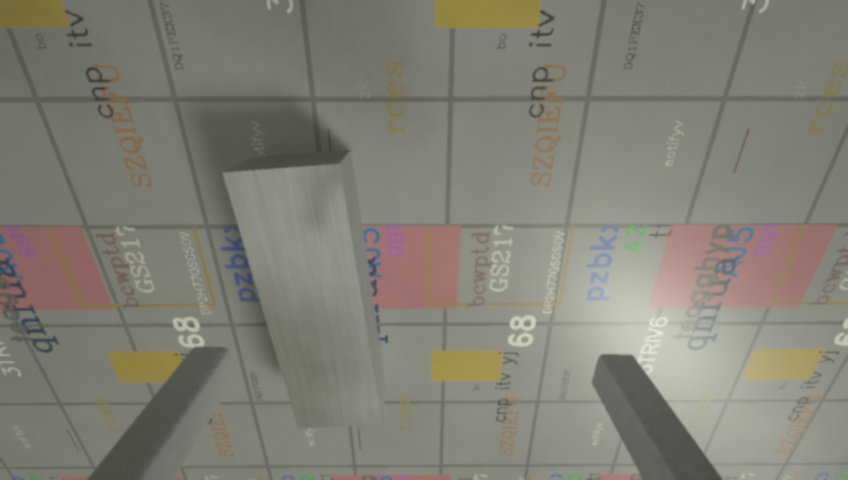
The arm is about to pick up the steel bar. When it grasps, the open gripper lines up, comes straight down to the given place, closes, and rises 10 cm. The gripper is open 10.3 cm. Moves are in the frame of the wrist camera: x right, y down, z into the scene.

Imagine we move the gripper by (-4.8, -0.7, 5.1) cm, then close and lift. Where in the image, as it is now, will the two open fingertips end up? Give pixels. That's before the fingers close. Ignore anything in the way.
(178, 305) and (427, 310)

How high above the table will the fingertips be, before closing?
3.2 cm

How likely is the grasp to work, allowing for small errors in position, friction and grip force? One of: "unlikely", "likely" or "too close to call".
unlikely
